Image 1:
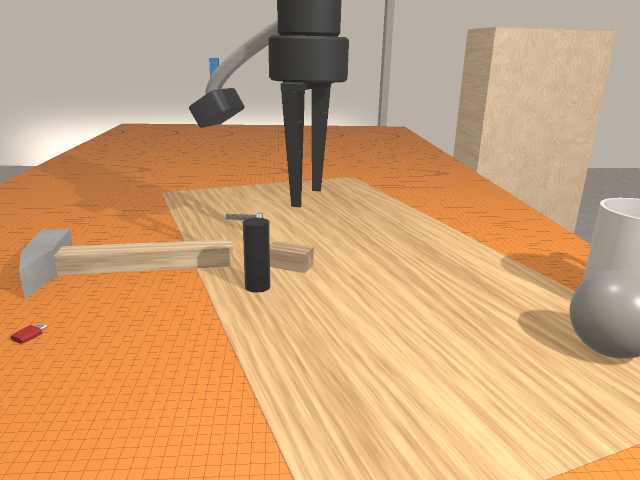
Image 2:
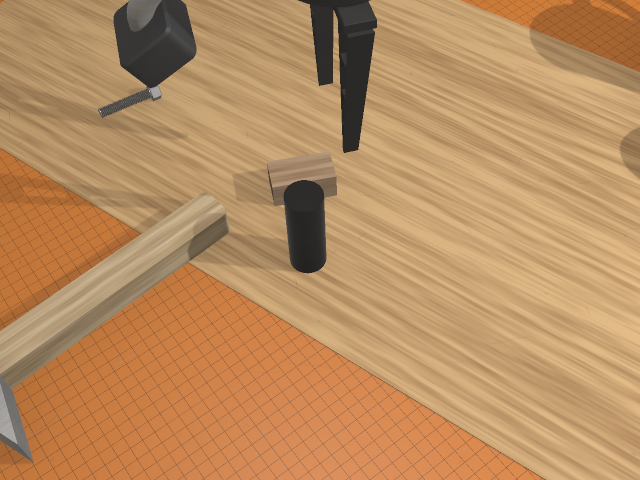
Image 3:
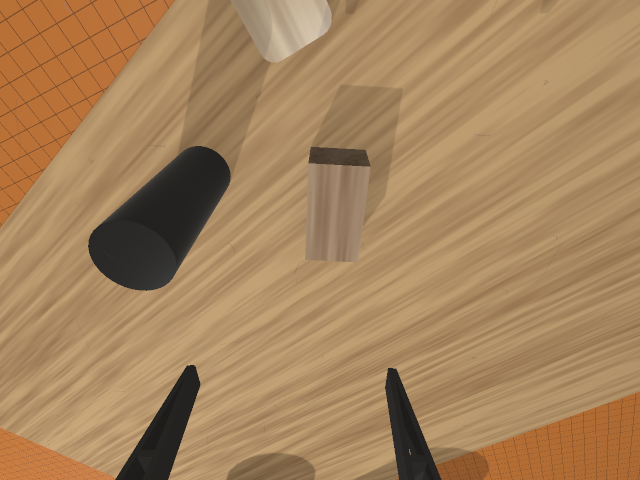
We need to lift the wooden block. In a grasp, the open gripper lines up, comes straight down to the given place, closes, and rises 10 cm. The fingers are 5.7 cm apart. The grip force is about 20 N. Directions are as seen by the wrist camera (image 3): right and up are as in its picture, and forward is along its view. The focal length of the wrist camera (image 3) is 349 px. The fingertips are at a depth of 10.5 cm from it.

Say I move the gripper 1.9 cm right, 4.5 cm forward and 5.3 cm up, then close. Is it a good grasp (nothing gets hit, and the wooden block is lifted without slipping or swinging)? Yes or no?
Yes

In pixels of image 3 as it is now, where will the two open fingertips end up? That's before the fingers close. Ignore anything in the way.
(277, 211) and (409, 212)

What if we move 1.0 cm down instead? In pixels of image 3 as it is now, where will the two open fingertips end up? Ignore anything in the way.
(198, 408) and (386, 411)

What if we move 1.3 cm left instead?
(156, 375) and (344, 377)

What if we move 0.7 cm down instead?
(198, 398) and (386, 401)

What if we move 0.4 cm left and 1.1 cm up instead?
(185, 339) and (373, 341)
